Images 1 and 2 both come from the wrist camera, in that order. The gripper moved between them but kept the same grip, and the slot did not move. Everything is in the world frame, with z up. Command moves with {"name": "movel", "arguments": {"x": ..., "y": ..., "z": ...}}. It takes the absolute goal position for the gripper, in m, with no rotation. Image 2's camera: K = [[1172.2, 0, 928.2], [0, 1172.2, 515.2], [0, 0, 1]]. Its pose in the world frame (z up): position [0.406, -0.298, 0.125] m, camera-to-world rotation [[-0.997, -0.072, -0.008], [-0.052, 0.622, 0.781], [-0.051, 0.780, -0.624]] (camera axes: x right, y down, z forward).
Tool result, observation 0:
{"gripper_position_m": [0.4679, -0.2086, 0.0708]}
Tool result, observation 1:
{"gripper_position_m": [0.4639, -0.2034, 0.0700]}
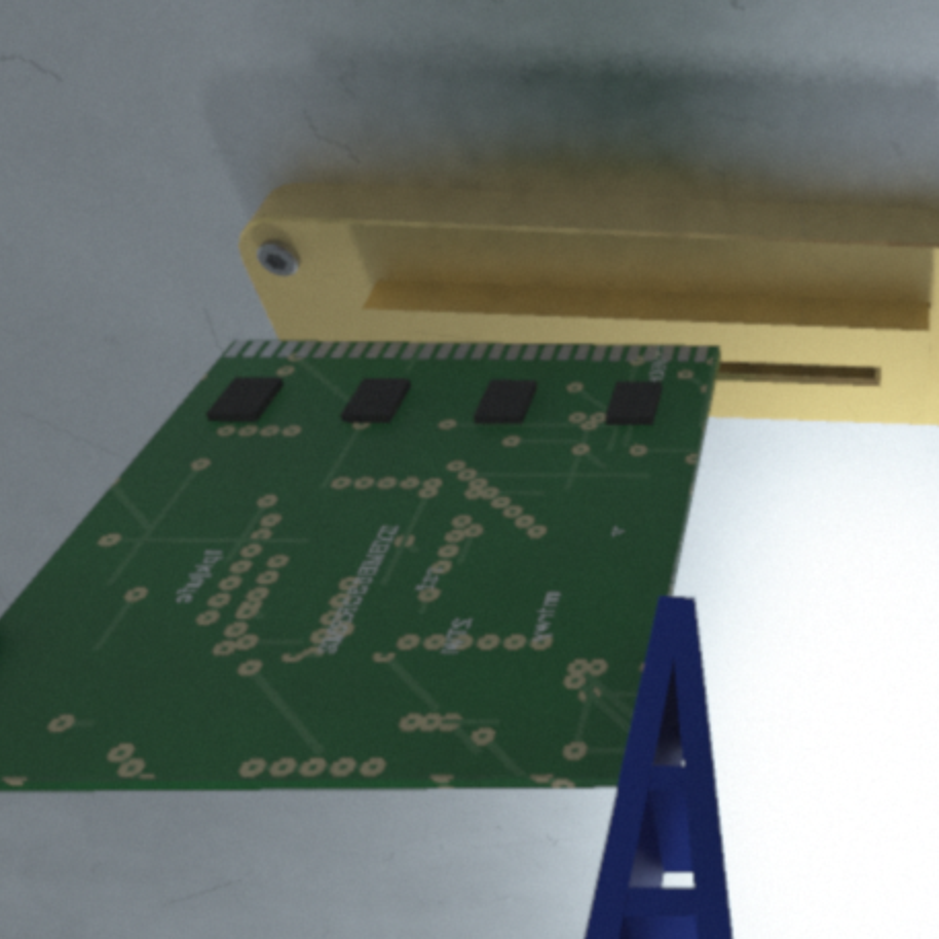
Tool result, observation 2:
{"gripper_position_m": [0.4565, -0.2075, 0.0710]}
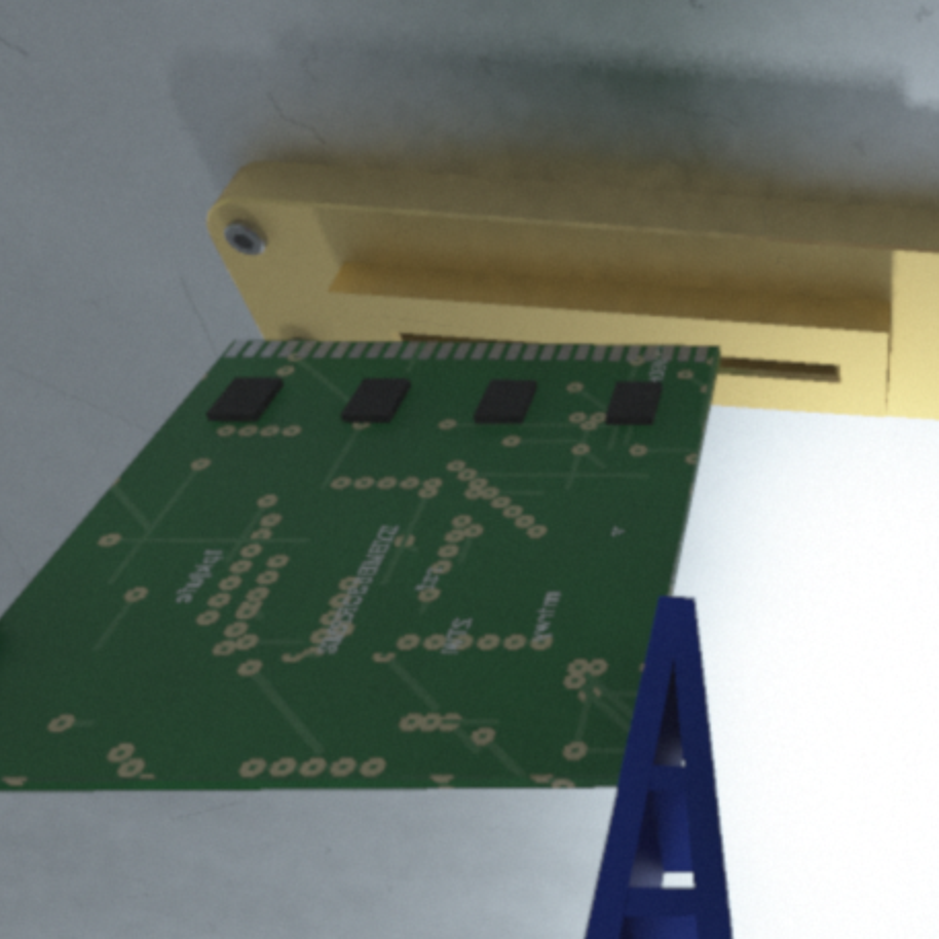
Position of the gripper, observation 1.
[0.4639, -0.2034, 0.0700]
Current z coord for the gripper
0.0710 m
